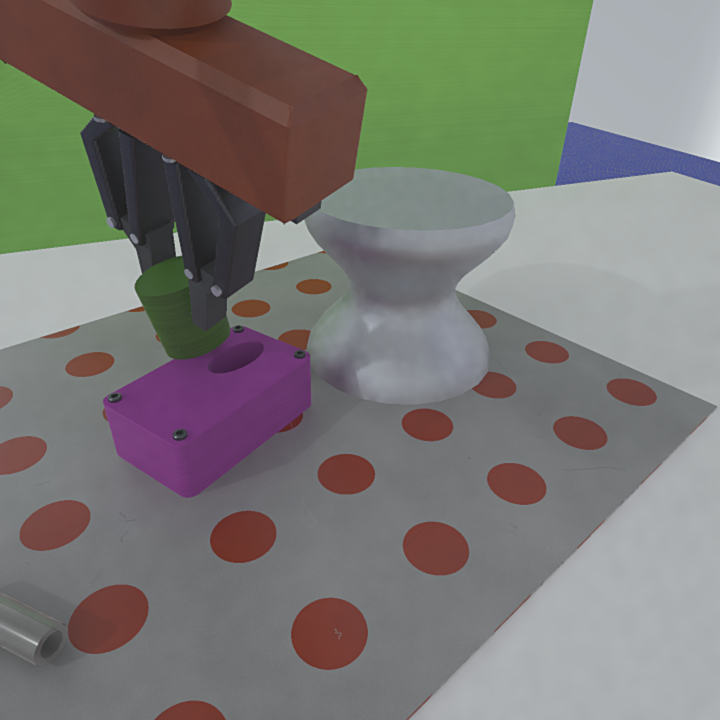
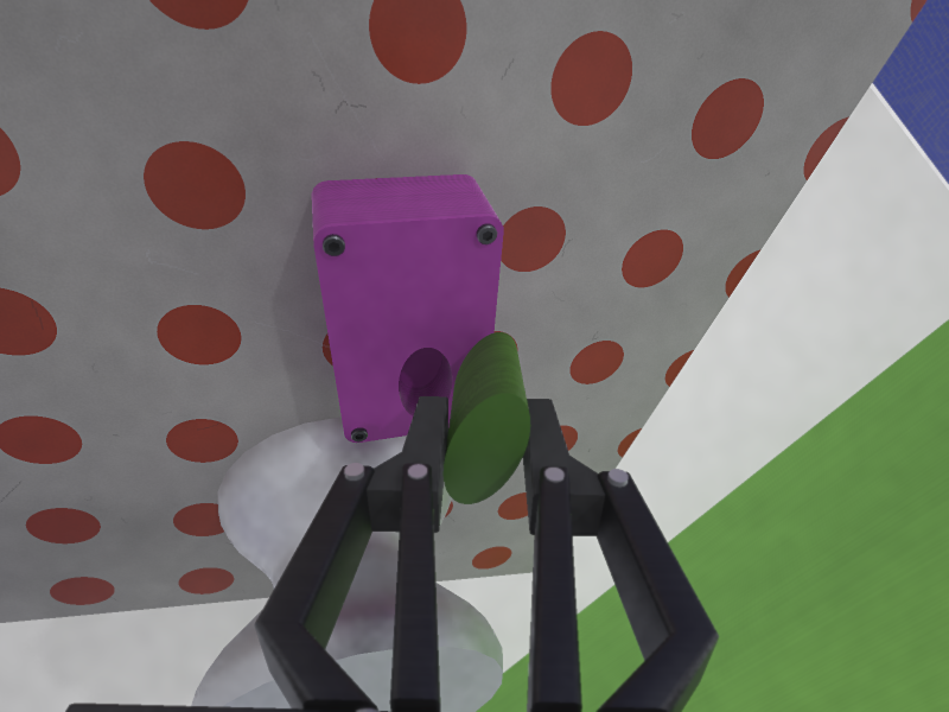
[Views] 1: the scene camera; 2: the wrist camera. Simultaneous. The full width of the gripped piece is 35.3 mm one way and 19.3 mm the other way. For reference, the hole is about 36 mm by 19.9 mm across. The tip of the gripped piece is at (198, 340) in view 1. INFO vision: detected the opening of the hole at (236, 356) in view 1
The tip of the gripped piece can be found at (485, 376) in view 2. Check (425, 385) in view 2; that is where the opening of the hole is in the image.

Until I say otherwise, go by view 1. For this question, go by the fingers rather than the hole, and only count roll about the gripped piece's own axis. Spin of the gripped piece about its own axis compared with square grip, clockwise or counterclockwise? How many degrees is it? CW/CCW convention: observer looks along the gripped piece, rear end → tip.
clockwise, 24 deg
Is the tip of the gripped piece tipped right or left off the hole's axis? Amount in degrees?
right, 6 deg
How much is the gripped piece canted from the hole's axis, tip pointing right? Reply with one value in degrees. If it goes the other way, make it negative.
6
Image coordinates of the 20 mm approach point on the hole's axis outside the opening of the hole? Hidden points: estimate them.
(233, 323)
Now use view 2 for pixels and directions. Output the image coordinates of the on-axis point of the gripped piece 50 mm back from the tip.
(486, 443)
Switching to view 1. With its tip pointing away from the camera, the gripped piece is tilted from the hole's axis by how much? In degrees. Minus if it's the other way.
26
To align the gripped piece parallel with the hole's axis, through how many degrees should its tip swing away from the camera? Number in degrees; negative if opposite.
-26
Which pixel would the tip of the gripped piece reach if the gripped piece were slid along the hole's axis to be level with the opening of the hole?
(200, 349)
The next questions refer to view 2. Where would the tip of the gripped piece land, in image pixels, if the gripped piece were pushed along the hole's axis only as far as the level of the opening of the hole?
(481, 365)
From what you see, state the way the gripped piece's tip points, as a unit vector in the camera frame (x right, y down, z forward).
[0.01, -0.33, 0.94]
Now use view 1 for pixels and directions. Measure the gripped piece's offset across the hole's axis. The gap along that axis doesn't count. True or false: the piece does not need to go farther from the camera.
True
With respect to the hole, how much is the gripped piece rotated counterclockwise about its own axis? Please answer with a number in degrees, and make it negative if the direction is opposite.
-24
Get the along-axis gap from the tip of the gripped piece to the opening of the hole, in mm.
6 mm
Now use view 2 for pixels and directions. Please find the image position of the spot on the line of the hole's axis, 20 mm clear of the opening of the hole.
(436, 425)
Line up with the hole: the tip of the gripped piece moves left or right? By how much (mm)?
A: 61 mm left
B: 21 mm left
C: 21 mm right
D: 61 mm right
B
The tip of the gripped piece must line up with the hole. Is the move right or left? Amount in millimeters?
left, 21 mm
